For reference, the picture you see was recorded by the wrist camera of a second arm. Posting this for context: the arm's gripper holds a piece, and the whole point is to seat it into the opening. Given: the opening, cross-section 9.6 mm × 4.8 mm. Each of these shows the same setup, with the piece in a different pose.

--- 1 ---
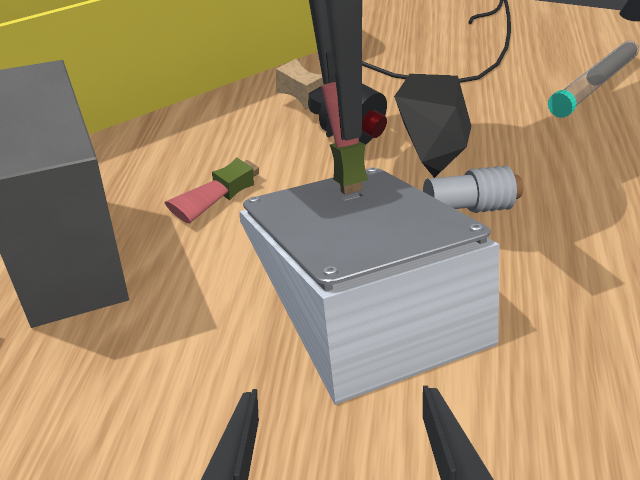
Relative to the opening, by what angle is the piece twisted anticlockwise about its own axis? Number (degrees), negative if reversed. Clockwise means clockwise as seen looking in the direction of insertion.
0.0
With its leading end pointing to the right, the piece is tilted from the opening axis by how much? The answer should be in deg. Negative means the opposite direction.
0.0
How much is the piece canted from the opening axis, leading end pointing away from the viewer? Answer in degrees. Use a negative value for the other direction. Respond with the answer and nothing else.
0.0

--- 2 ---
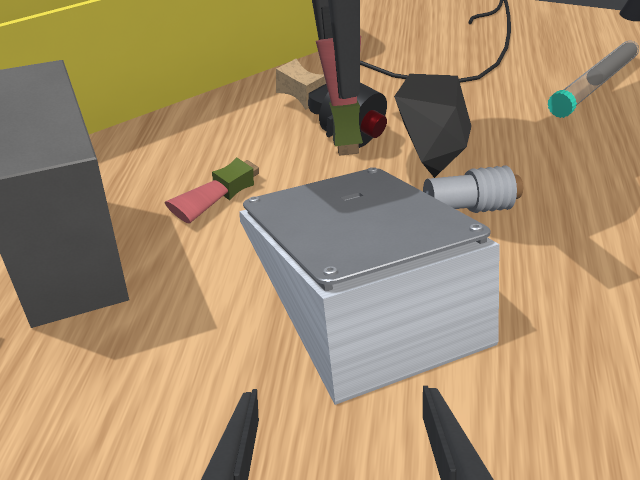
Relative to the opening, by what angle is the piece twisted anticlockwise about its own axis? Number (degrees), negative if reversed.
-20.1
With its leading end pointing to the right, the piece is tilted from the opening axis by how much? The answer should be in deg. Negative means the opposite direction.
0.0
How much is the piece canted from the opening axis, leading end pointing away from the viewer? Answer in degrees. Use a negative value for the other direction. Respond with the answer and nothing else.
0.0

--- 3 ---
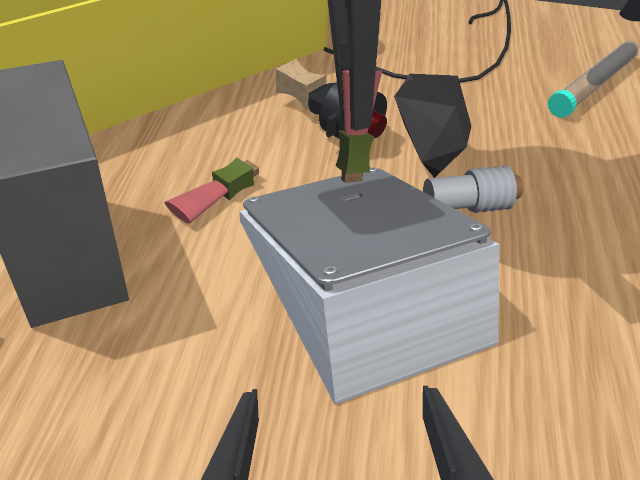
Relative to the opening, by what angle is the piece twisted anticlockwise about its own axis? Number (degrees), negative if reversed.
0.0
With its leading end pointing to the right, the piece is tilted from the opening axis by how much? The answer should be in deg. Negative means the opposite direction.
-10.0
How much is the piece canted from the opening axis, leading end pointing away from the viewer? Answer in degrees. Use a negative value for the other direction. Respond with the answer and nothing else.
0.7

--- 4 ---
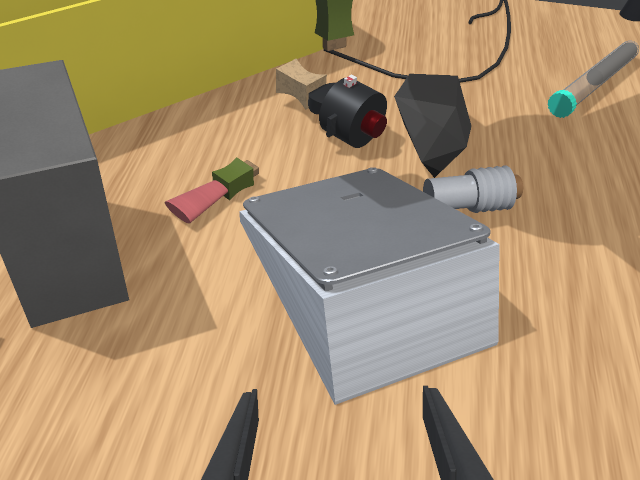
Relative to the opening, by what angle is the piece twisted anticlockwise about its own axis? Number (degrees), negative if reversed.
4.0
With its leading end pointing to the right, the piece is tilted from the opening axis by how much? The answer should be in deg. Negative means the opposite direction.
-4.4
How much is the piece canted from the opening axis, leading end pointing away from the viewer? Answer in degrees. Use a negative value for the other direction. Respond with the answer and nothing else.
10.6

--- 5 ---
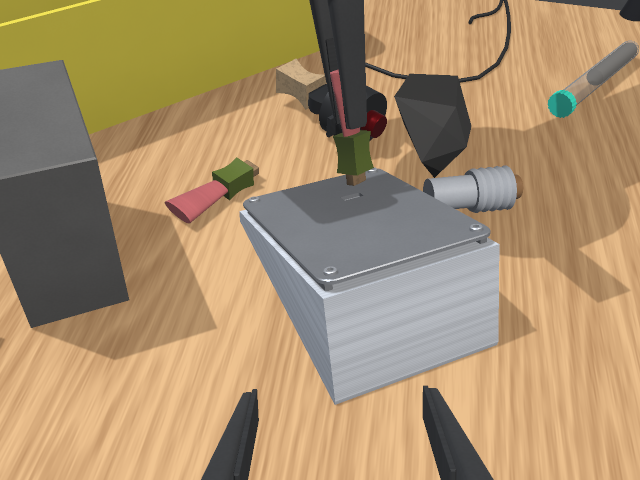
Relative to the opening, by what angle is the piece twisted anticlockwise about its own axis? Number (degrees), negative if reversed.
26.3
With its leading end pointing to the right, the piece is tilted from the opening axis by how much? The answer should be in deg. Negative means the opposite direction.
0.6
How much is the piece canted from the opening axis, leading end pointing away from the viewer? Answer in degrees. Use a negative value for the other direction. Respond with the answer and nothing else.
-2.9

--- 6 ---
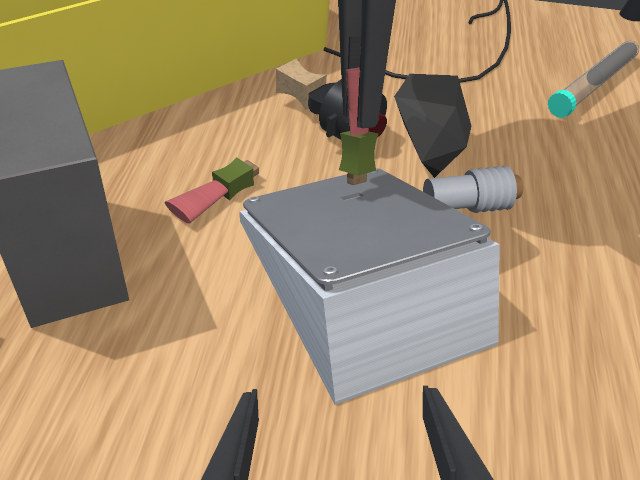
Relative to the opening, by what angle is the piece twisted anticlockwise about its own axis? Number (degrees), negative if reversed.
22.3
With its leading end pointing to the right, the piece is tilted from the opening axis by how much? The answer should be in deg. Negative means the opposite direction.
-7.4
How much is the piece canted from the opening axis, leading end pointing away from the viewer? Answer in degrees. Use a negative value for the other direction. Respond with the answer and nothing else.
-2.8
